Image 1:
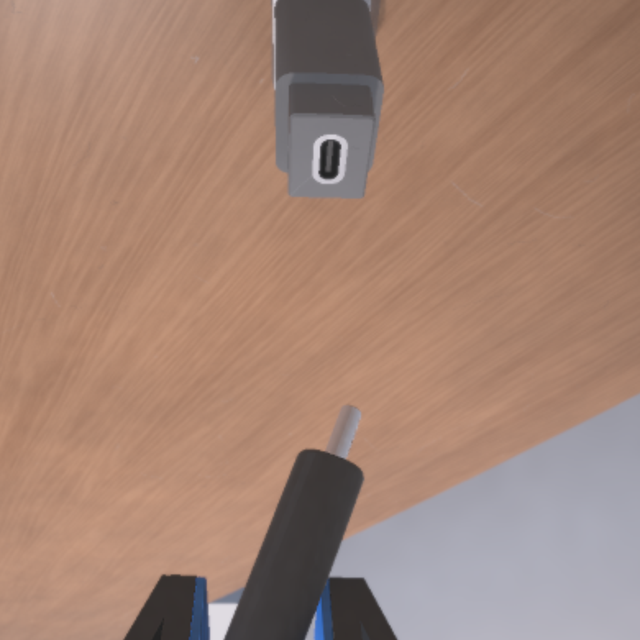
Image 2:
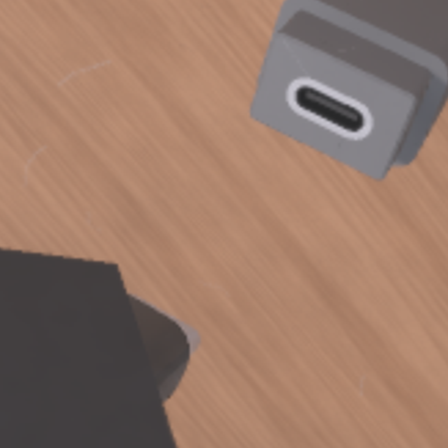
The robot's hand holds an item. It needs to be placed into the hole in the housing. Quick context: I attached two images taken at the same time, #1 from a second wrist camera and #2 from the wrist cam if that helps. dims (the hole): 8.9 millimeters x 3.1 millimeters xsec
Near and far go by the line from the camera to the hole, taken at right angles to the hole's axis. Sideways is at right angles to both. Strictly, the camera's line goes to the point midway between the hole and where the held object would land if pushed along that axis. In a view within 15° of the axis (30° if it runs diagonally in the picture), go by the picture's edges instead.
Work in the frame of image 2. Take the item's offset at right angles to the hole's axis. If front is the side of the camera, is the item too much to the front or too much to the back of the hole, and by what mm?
Too much to the back, 0.8 mm.
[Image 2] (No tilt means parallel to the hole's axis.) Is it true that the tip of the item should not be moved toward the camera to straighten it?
No
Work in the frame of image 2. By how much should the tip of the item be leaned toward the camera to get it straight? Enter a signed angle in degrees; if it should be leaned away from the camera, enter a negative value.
20°
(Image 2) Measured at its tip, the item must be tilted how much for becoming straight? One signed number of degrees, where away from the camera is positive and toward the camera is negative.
-20°
